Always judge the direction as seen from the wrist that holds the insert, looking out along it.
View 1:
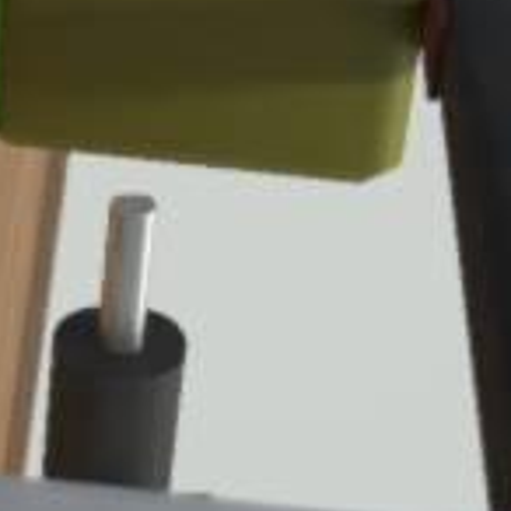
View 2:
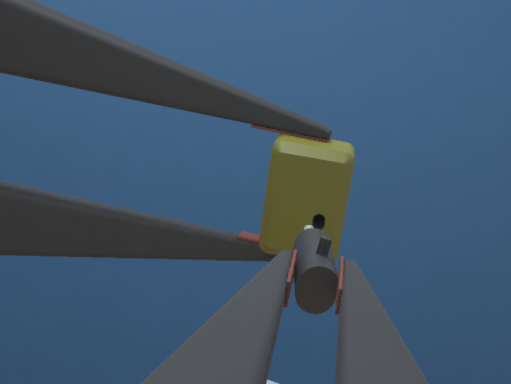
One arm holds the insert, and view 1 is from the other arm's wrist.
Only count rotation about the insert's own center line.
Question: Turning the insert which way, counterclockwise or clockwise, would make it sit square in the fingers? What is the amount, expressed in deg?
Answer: Counterclockwise, 9°
